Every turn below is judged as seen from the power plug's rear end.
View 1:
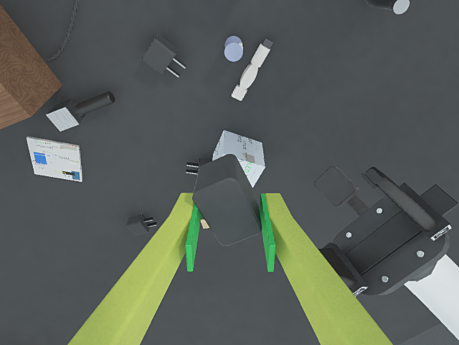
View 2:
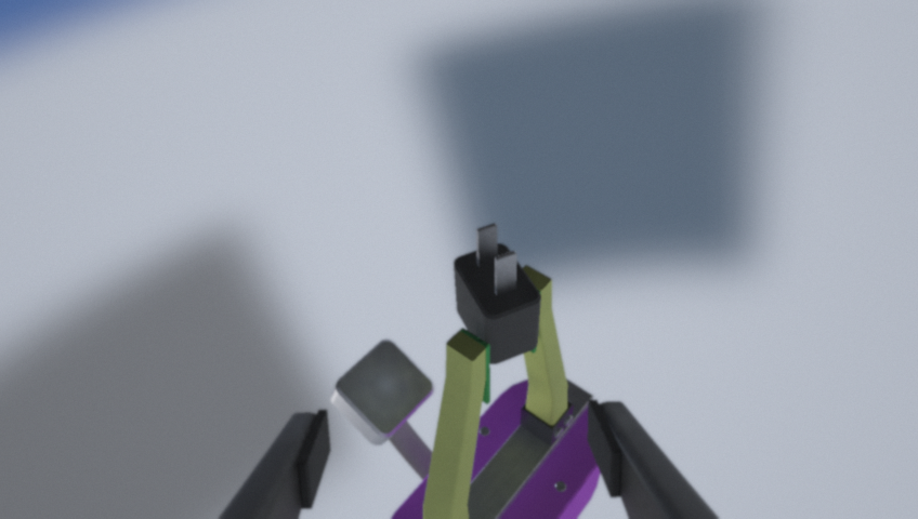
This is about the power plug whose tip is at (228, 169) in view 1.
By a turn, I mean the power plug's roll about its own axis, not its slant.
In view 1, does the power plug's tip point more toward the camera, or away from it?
away
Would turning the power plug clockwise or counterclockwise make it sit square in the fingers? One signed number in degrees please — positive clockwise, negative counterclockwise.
26
